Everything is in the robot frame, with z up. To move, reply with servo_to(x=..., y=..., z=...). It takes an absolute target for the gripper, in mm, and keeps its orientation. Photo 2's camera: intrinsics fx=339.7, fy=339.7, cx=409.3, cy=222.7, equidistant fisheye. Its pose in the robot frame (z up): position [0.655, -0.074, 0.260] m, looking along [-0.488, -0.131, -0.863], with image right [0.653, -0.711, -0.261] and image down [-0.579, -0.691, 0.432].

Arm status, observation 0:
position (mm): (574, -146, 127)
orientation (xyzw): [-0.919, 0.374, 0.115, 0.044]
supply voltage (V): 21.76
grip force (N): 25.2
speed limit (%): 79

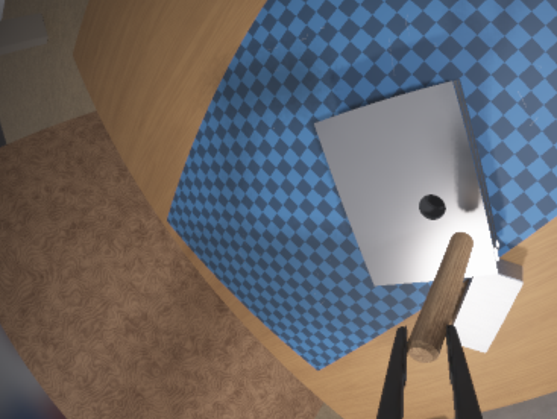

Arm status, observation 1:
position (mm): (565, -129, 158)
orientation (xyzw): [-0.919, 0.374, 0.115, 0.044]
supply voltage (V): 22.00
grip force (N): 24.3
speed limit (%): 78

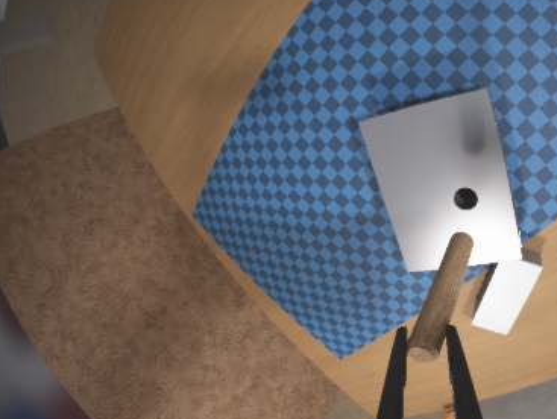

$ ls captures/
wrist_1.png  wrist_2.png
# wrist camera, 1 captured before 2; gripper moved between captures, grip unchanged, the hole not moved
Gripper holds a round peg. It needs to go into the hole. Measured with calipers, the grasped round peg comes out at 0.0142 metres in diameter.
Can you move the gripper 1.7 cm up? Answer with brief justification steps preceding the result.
Now at (565, -129, 158)
Move by (0, 0, 17)
x: 565 + 0 = 565
y: -129 + 0 = -129
z: 158 + 17 = 175
Answer: servo_to(x=565, y=-129, z=175)
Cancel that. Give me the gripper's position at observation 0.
(574, -146, 127)
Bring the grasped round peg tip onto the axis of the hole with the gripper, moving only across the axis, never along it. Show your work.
Now at (565, -129, 158)
Move by (1, 7, 0)
x: 565 + 1 = 566
y: -129 + 7 = -122
z: 158 + 0 = 158
Answer: servo_to(x=566, y=-122, z=158)
